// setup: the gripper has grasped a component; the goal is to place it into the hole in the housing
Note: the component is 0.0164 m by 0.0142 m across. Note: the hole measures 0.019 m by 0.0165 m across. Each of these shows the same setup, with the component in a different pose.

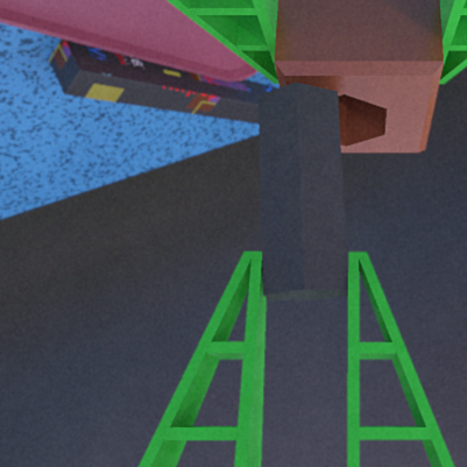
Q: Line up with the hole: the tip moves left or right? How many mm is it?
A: Right, 9 mm
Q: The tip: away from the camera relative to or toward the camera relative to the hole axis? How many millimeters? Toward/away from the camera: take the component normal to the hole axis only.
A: Toward, 9 mm
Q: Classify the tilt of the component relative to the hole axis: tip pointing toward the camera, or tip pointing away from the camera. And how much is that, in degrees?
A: Toward, 9 degrees
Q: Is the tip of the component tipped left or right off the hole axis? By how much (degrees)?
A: Left, 4 degrees
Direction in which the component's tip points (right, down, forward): [-0.06, -0.98, 0.21]

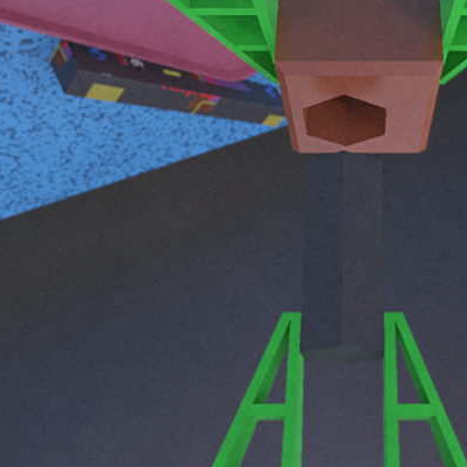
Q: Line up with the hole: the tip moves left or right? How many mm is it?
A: 0 mm
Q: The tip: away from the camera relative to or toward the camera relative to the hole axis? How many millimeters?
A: 0 mm
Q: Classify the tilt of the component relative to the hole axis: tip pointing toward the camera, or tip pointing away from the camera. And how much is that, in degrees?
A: 0 degrees
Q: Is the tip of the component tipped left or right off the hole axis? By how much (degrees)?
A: 0 degrees
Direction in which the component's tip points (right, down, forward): [0.00, -0.93, 0.36]

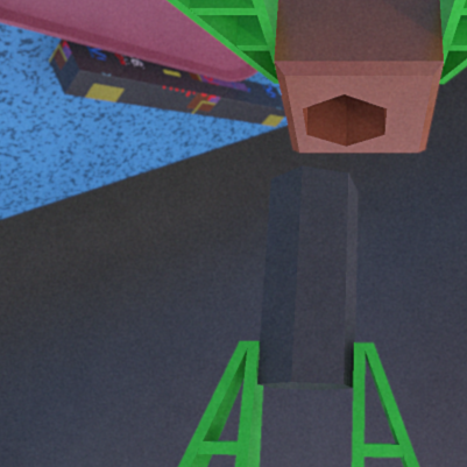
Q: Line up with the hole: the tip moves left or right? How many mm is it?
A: Right, 5 mm
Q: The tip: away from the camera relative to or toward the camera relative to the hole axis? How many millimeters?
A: Toward, 5 mm
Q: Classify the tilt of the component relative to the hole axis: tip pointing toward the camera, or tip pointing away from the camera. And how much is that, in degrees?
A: Toward, 2 degrees
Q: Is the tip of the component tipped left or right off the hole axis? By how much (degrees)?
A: Right, 1 degree
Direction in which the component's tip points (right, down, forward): [0.02, -0.95, 0.32]

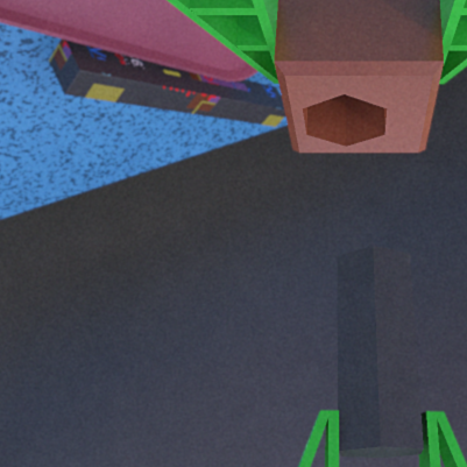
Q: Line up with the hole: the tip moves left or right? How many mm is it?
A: Left, 6 mm
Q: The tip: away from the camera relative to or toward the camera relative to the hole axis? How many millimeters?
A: Away, 9 mm
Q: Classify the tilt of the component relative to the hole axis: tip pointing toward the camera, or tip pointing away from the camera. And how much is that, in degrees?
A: Away, 6 degrees
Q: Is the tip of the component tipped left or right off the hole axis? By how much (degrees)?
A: Left, 1 degree
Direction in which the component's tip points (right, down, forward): [-0.02, -0.89, 0.45]

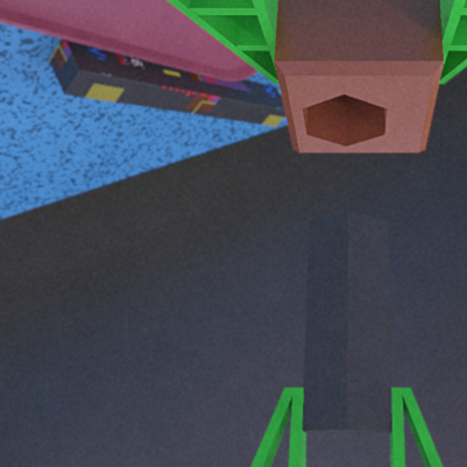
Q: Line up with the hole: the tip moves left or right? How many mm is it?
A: Left, 1 mm
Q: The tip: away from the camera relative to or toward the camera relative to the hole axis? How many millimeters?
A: Toward, 1 mm
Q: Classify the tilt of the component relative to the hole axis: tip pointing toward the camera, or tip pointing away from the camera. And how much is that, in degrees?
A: 0 degrees
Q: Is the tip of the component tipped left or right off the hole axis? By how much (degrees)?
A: 0 degrees
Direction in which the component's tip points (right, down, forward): [0.00, -0.93, 0.36]

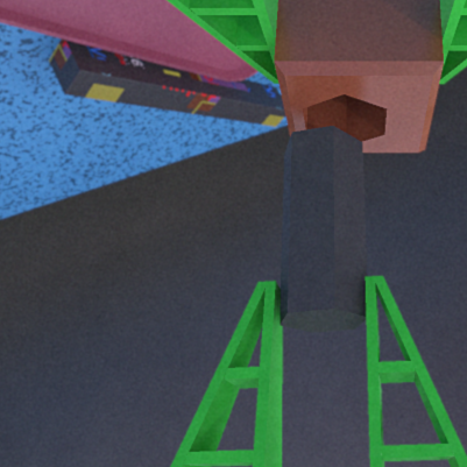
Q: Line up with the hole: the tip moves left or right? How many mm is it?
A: Right, 4 mm
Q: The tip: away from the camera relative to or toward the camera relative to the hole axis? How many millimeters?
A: Away, 2 mm
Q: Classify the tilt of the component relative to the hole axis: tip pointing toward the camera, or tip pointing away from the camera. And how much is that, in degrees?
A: Away, 2 degrees
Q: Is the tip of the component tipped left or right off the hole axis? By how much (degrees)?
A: Left, 1 degree
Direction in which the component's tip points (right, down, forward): [-0.03, -0.92, 0.40]

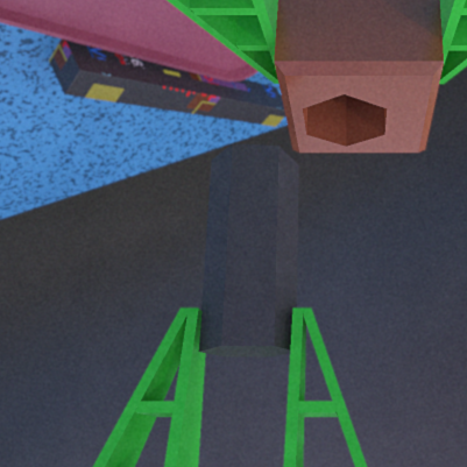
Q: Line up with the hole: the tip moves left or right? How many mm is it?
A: Right, 17 mm
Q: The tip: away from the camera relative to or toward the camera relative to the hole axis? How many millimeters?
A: Toward, 1 mm
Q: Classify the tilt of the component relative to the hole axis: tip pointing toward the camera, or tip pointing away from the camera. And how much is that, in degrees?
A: Toward, 2 degrees
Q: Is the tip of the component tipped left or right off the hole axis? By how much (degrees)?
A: Left, 2 degrees
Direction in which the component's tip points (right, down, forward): [-0.02, -0.95, 0.32]

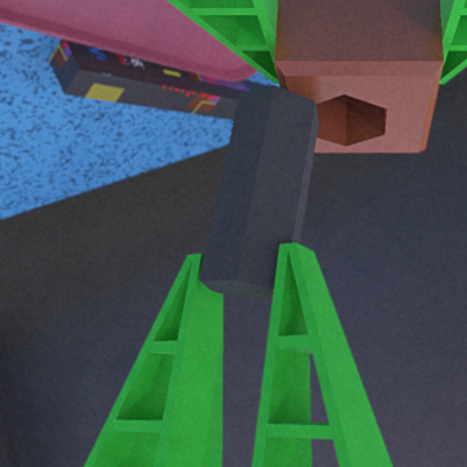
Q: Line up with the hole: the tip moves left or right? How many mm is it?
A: Right, 13 mm
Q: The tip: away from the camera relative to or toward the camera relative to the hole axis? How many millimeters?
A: Toward, 5 mm
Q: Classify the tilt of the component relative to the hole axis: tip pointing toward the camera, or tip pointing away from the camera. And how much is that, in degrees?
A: Toward, 4 degrees
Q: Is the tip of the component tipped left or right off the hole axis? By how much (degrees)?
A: Right, 7 degrees
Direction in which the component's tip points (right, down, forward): [0.12, -0.95, 0.30]
